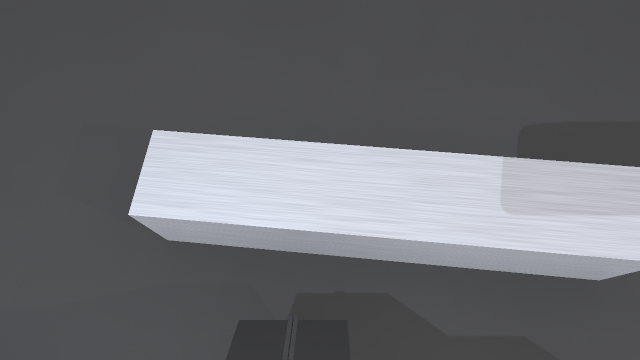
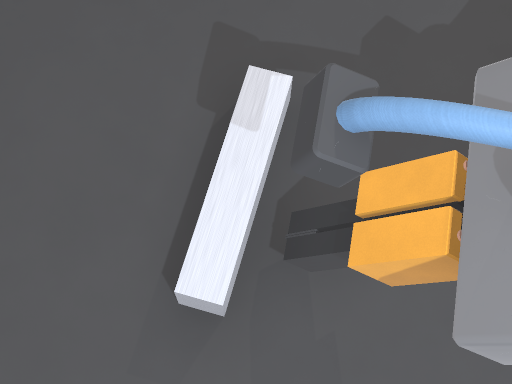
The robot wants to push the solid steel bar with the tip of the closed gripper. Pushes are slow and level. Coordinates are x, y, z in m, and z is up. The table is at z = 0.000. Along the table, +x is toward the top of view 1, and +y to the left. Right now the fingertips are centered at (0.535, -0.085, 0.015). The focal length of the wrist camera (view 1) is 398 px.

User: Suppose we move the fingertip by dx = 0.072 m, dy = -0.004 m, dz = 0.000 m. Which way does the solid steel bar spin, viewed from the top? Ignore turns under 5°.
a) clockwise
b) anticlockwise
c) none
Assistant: a
